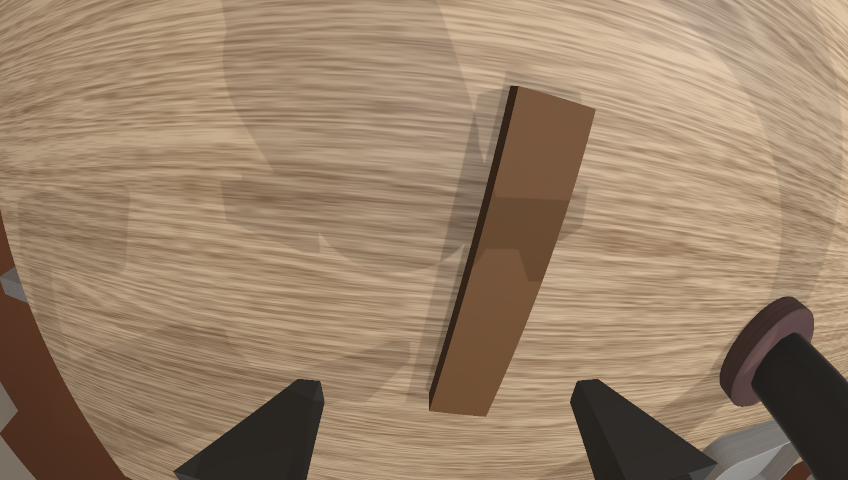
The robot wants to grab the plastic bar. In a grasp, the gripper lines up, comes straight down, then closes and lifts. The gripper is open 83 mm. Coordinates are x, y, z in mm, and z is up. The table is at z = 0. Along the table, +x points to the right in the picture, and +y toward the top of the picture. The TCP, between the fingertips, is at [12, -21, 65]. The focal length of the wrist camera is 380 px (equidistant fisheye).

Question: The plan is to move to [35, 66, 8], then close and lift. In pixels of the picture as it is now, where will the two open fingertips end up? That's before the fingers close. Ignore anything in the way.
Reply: [396, 92] and [608, 107]

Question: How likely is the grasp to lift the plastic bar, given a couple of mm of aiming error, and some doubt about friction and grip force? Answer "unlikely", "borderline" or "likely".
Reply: likely

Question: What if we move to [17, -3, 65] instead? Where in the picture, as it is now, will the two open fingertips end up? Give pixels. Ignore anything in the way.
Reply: [329, 349] and [600, 348]

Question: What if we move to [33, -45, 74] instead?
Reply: [388, 457] and [614, 443]

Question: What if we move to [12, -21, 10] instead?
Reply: [350, 301] and [535, 303]

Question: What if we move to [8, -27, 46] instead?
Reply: [324, 363] and [545, 366]

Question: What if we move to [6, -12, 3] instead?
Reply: [337, 275] and [522, 278]

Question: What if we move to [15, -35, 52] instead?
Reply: [343, 393] and [562, 392]

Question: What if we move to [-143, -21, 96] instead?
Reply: [4, 376] and [111, 426]

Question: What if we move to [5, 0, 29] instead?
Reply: [316, 279] and [537, 283]
